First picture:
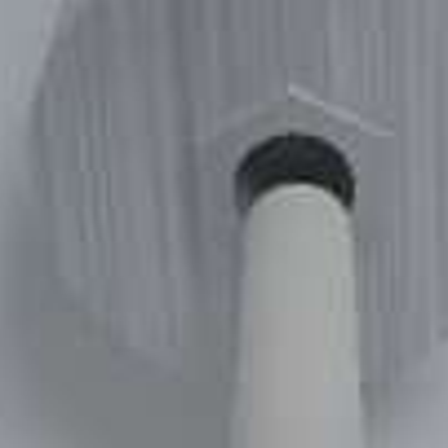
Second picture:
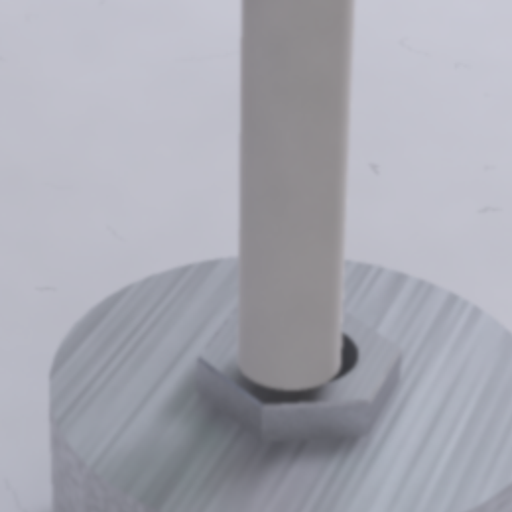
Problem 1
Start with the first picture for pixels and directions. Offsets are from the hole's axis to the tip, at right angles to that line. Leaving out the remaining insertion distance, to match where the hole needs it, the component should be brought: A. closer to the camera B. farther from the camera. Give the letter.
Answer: A

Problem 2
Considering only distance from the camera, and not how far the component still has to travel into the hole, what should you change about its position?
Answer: Move it closer to the camera
